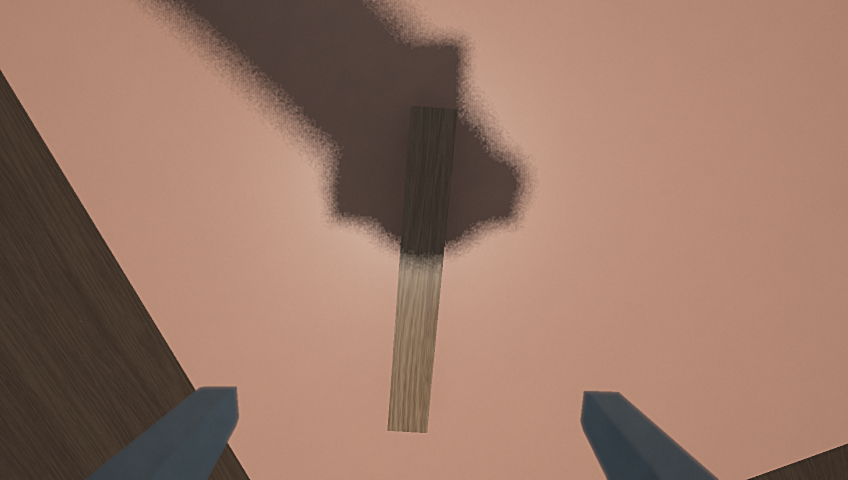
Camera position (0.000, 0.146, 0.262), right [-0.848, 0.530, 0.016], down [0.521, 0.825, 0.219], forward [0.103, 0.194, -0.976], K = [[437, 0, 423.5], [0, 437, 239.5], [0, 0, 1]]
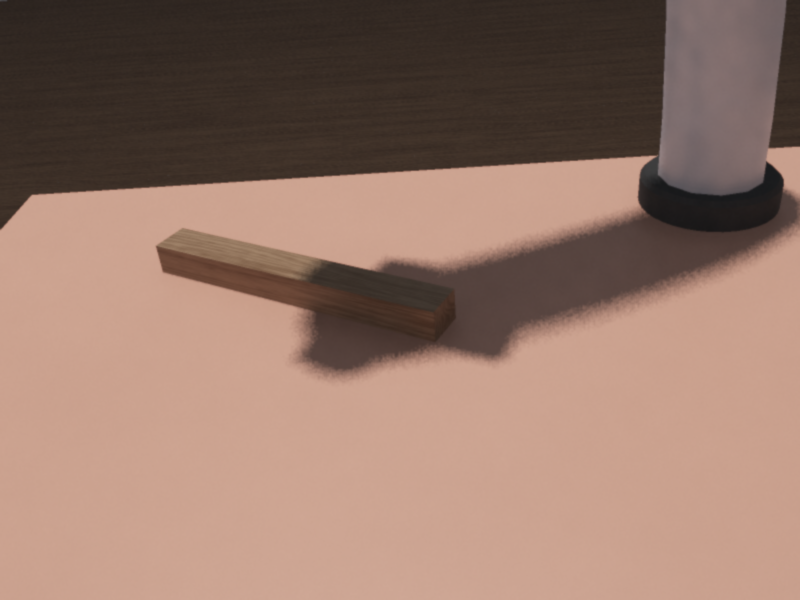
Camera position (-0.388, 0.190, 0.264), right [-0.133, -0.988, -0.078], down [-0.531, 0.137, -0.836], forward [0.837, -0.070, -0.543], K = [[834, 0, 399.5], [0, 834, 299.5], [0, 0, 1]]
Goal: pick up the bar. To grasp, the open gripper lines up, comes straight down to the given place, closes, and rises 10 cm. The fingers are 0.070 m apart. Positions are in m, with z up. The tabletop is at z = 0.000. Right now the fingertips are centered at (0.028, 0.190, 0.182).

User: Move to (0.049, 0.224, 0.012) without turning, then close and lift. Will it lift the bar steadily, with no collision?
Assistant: Yes.

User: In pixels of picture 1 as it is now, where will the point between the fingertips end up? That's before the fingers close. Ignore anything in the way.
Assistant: (417, 297)

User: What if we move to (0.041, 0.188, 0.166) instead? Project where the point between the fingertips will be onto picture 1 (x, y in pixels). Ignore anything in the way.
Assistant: (364, 381)

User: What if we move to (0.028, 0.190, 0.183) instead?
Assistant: (411, 406)

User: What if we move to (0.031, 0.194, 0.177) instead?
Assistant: (410, 413)

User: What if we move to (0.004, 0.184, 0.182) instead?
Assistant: (501, 321)

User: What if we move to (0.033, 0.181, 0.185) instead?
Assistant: (365, 392)

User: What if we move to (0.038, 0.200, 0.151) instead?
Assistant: (402, 382)

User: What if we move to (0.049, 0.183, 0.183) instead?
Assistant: (311, 430)

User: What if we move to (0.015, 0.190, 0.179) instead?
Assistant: (466, 364)
